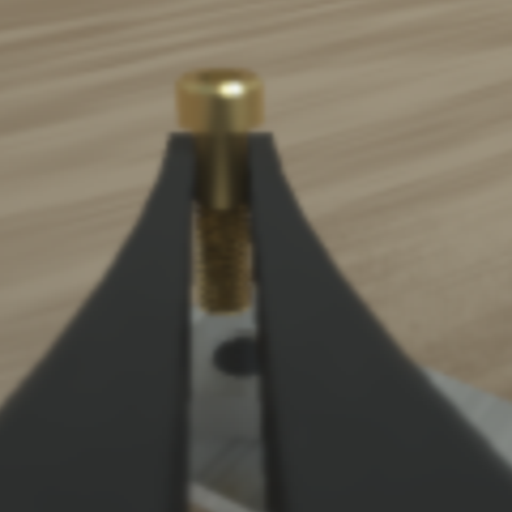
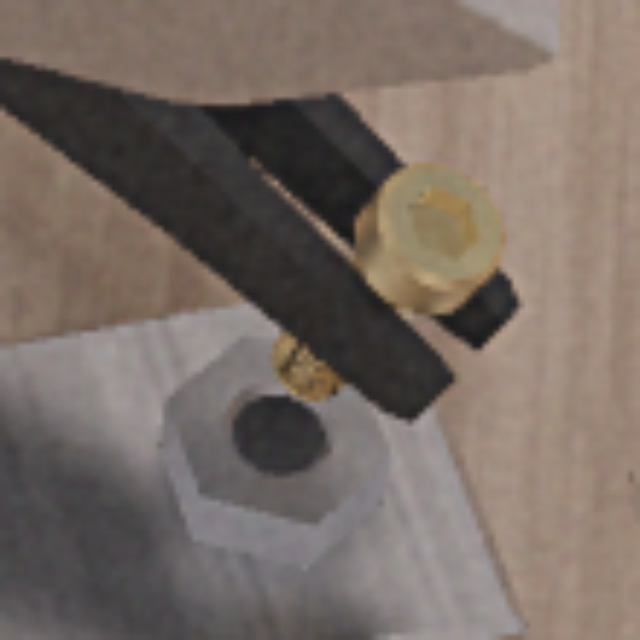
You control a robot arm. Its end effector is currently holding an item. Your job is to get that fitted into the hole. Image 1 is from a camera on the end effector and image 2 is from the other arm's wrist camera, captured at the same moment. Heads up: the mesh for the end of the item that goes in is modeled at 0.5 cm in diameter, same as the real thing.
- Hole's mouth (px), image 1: [243, 352]
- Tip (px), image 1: [224, 306]
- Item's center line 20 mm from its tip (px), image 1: [219, 95]
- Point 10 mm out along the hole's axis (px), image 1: [242, 269]
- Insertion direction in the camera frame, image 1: [-0.03, 0.89, 0.45]
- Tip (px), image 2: [307, 364]
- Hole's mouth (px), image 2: [279, 429]
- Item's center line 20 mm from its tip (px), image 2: [433, 235]
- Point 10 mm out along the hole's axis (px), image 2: [297, 339]
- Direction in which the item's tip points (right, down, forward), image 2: [-0.50, 0.25, 0.83]
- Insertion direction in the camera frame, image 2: [-0.26, 0.43, 0.86]
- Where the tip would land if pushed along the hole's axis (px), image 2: [297, 413]
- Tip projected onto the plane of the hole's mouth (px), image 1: [225, 351]
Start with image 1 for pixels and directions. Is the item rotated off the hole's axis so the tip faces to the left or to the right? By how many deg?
Right, 1°
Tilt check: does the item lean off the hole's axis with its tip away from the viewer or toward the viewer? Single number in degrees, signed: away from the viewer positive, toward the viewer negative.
-17
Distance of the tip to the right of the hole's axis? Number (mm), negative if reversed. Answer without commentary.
-2
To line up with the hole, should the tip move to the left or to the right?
Right
